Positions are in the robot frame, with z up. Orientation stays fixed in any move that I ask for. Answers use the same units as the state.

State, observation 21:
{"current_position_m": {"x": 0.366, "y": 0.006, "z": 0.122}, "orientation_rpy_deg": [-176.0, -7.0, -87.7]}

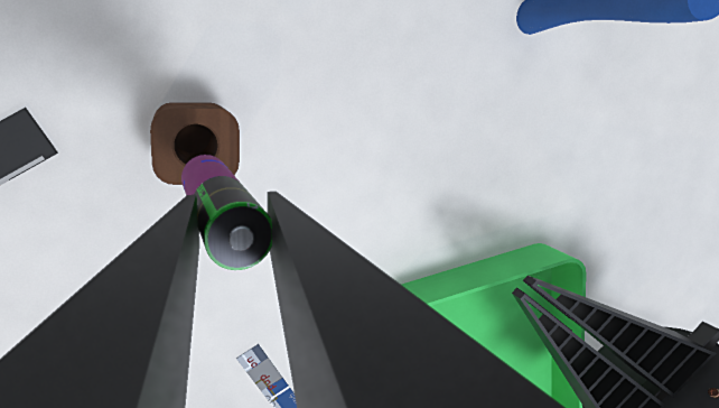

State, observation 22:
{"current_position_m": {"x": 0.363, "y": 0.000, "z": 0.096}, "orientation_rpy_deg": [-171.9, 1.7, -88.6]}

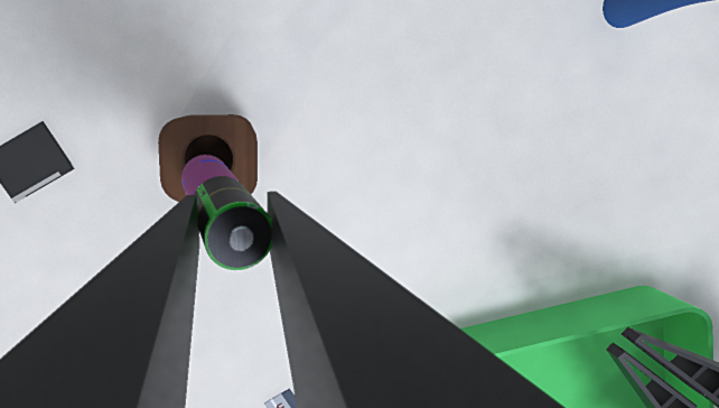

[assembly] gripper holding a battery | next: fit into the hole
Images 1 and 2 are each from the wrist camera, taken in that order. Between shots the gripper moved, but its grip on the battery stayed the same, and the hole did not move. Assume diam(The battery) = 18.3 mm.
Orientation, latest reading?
[-171.9, 1.7, -88.6]
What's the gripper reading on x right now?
0.363 m
